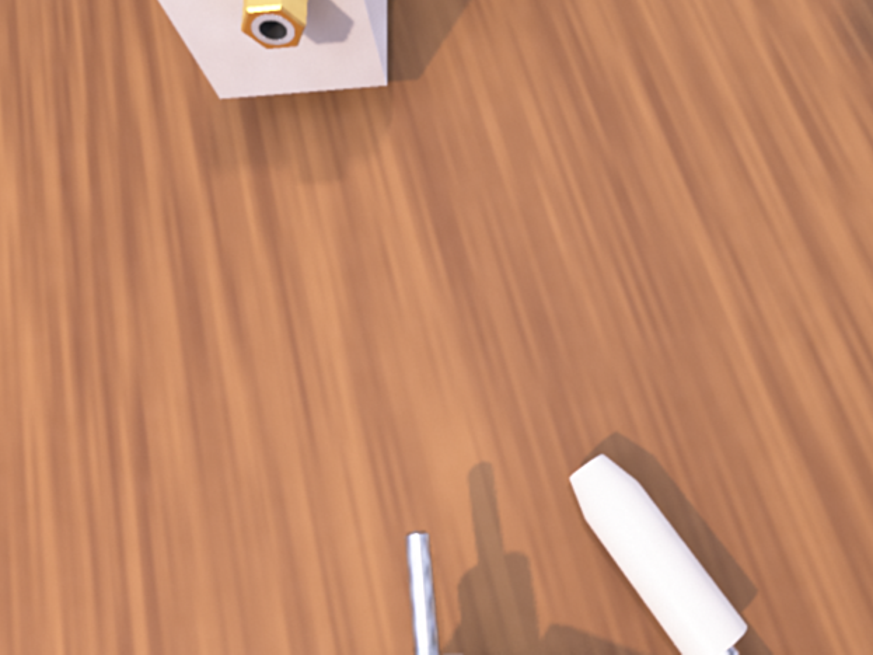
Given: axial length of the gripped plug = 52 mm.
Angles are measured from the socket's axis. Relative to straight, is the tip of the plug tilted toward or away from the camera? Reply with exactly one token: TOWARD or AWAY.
AWAY
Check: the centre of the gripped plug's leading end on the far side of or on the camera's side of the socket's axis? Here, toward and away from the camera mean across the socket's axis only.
Far side
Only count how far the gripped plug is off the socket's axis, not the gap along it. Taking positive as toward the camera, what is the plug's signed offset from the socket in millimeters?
-17.0 mm
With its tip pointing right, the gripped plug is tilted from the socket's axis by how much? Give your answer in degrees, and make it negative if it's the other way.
-4
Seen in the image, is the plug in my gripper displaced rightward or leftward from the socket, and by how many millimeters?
Rightward, 24.6 mm
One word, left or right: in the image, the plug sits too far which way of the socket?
right
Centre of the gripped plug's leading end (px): (416, 531)
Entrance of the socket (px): (273, 29)
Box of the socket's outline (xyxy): [258, 19, 287, 39]
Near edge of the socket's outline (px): (271, 19)
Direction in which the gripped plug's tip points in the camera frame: [-0.10, -0.93, 0.35]
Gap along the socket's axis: 78.3 mm
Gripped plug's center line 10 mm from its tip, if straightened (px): (417, 600)
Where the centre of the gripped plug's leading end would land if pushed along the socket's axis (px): (412, 102)
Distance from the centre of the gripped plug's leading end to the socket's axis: 29.9 mm
